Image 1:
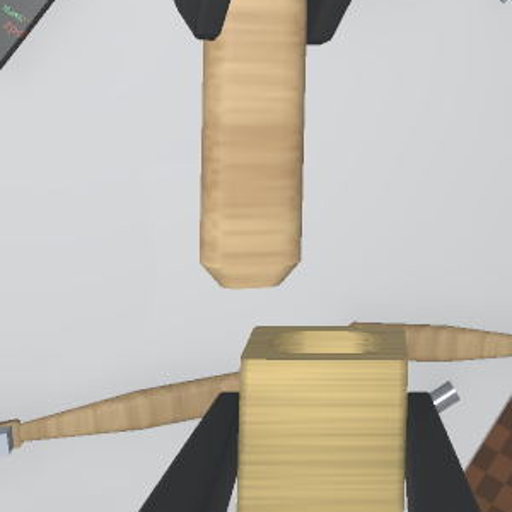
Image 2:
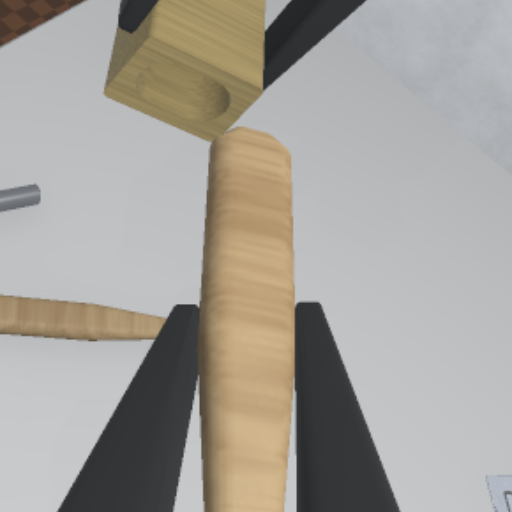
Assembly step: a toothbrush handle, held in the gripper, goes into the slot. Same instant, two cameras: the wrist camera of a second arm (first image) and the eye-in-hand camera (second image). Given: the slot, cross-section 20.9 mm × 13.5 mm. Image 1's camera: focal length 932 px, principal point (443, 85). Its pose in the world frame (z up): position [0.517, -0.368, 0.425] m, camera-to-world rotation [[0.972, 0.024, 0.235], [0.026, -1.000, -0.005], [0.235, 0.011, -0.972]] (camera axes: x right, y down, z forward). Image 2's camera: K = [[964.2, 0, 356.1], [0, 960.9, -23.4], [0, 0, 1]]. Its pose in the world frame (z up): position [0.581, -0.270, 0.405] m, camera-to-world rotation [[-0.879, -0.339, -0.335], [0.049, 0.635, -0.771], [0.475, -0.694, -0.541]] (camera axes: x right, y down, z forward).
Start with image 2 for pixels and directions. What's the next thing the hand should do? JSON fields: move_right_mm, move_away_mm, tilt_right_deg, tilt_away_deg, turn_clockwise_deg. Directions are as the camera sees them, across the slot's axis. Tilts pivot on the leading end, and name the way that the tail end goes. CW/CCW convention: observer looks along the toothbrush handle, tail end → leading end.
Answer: {"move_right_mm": -14.6, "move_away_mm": -0.1, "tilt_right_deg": -1, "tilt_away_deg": 2, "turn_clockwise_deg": 12}
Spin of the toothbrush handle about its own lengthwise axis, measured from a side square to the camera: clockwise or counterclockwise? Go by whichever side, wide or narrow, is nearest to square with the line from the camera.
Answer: clockwise
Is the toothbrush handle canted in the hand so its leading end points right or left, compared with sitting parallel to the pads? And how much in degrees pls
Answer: left, 1.1°
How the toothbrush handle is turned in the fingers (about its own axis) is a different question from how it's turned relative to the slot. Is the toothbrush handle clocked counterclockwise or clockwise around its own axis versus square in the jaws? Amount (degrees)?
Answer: clockwise, 22.6°
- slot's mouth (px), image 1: (327, 342)
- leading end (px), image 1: (250, 284)
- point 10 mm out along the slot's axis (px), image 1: (328, 285)
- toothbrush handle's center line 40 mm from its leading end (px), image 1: (255, 45)
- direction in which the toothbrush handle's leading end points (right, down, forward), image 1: [-0.03, 1.00, 0.05]
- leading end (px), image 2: (251, 138)
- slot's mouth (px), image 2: (183, 92)
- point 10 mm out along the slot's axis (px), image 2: (179, 128)
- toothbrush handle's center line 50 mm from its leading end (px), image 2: (246, 364)
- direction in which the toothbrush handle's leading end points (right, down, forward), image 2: [-0.07, -0.61, 0.79]
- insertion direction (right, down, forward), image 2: [-0.05, -0.63, 0.78]
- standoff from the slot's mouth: 1.17 cm
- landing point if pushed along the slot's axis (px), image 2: (252, 97)
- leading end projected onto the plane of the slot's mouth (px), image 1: (248, 353)
